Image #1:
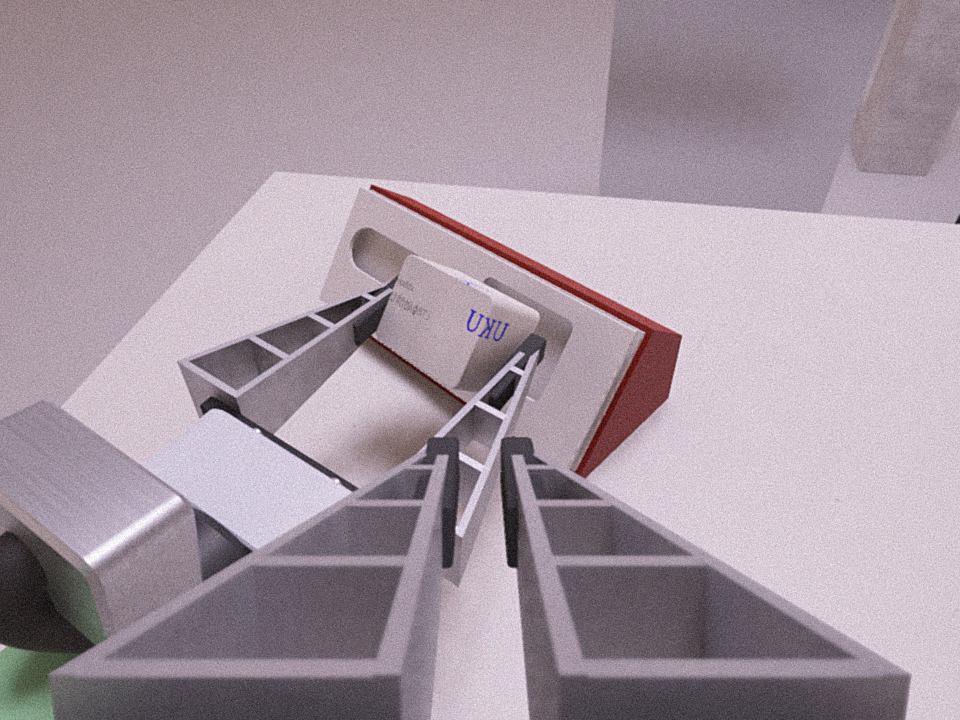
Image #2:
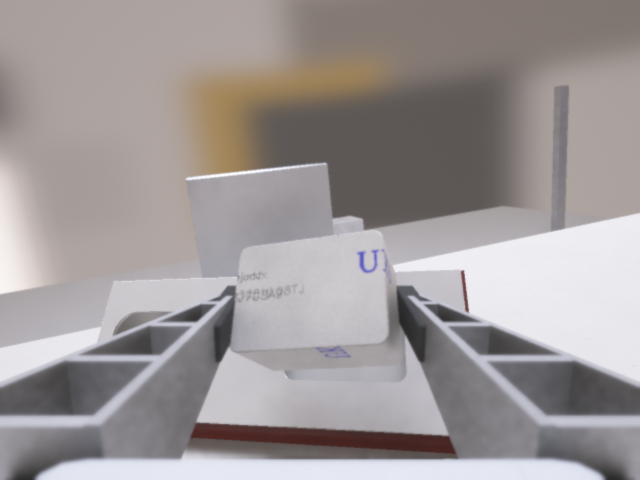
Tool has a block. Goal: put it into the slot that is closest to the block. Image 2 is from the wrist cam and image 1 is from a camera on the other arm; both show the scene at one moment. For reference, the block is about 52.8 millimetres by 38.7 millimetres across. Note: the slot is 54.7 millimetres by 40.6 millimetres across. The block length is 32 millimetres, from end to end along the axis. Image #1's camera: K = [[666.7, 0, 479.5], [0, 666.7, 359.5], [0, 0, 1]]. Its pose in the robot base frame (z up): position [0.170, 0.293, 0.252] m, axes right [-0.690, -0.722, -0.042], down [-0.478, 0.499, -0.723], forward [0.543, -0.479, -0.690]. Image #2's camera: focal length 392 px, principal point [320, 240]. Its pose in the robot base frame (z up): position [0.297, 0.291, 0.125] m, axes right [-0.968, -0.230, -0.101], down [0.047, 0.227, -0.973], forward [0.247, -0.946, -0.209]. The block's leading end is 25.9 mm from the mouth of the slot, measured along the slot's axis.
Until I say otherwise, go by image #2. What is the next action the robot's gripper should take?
Swing the block's rear end 5° right and 4° toward the bottom of the picture, pivoting on its leading end. Twist it 2° clockwise, as seen from its rear end. Move the block 0.9 mm toward the bottom of the picture. Then slide it straight in.
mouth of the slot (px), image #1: [511, 337]
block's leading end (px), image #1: [479, 331]
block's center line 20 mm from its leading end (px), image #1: [449, 323]
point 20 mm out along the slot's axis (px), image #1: [486, 334]
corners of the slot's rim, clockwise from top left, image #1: [486, 274], [576, 323], [537, 404], [453, 349]
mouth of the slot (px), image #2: [343, 333]
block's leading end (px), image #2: [332, 318]
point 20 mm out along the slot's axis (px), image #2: [335, 324]
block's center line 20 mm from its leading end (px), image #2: [316, 301]
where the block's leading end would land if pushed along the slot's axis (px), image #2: [343, 331]
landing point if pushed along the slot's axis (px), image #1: [511, 335]
